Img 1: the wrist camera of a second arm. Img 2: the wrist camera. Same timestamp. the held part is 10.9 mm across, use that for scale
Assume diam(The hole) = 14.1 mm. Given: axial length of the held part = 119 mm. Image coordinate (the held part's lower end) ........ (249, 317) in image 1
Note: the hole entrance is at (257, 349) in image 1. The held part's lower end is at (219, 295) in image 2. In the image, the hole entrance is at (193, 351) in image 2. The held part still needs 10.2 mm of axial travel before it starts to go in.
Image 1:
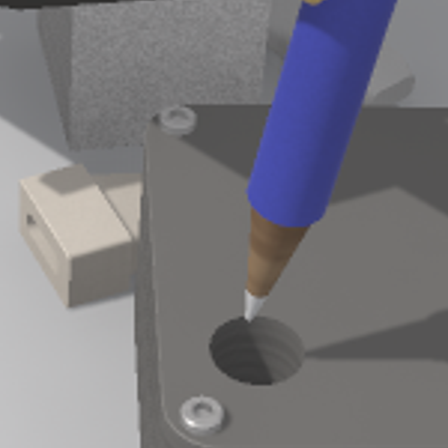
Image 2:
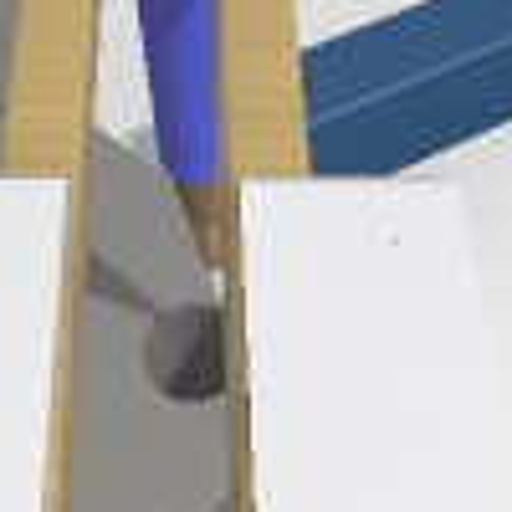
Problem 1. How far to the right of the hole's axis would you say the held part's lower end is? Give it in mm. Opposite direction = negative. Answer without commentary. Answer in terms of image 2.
4.0
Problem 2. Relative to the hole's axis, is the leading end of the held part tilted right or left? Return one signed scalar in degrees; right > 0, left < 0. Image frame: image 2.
3.1
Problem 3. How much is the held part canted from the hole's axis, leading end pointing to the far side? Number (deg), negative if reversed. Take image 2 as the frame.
-6.7
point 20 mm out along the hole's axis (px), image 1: (269, 251)
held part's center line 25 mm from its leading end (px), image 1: (288, 193)
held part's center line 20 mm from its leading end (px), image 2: (203, 177)
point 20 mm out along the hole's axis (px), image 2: (186, 252)
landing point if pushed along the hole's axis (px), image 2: (222, 343)
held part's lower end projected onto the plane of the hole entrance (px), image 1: (243, 366)
